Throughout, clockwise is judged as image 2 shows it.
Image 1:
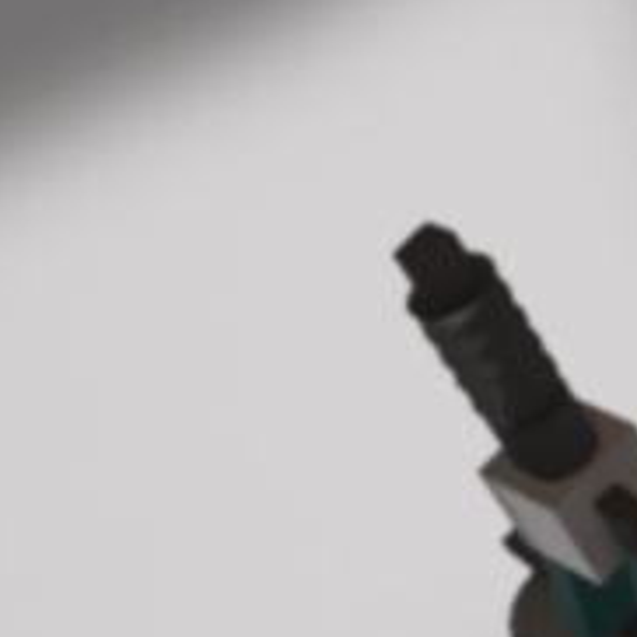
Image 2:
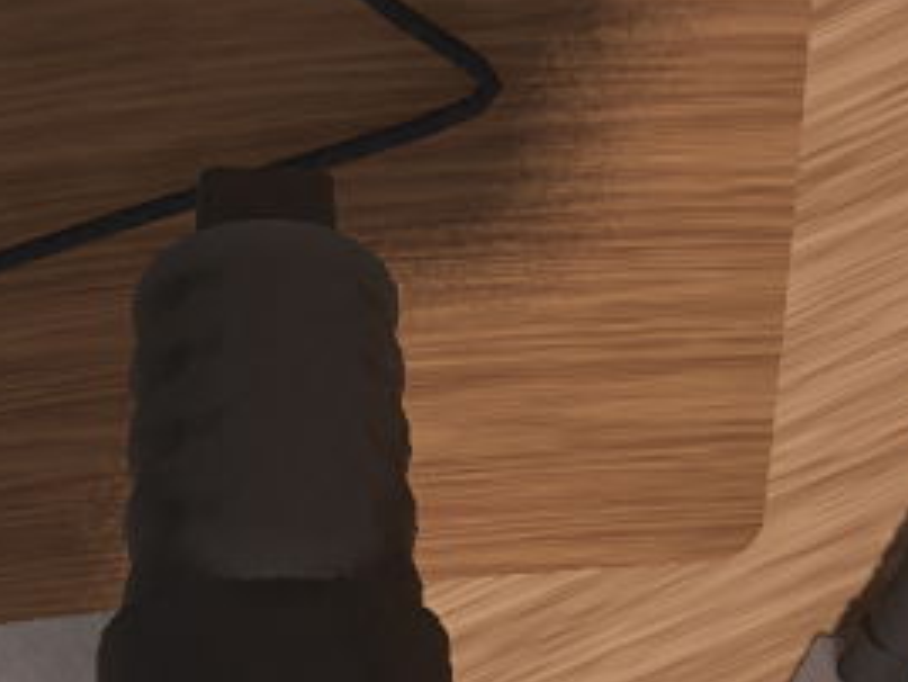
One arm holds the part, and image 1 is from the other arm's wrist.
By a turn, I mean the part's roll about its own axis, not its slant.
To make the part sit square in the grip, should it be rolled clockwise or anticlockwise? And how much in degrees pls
5° anticlockwise
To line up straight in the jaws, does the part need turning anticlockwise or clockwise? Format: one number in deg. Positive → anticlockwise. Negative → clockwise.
5
